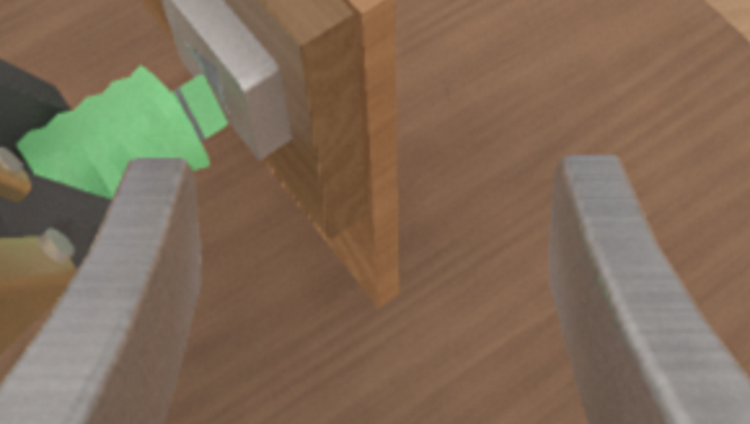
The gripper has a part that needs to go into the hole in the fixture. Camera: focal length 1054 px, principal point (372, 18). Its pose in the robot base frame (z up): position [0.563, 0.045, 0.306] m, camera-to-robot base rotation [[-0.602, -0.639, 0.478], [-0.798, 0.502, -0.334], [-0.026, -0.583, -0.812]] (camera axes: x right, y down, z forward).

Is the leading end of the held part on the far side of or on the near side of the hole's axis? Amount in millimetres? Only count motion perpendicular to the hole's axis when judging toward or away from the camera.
Can't tell exactly from this view: somewhere between 14.0 mm to the near side and 2.0 mm to the near side. A closer look or another angle would help.
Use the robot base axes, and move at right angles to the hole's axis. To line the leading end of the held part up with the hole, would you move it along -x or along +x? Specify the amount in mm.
+x, 5.2 mm
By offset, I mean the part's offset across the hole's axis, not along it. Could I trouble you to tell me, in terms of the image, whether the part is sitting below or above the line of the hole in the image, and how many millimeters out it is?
Below, 3.1 mm
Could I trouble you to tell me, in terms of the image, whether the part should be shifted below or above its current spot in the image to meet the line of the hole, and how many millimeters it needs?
Above, 3.1 mm
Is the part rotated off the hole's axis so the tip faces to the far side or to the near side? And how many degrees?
0°
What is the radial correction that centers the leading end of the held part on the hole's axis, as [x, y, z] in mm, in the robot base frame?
[5.2, 0.0, -2.4]
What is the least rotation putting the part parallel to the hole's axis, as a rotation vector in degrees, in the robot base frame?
[0, 0, 0]
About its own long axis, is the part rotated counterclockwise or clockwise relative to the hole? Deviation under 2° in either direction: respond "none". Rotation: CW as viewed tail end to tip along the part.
counterclockwise
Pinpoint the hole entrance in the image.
(209, 73)
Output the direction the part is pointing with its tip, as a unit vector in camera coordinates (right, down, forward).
[0.80, -0.50, 0.33]
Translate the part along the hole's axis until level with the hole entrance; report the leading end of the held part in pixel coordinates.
(222, 85)
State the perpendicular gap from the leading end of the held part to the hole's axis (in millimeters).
5.7 mm
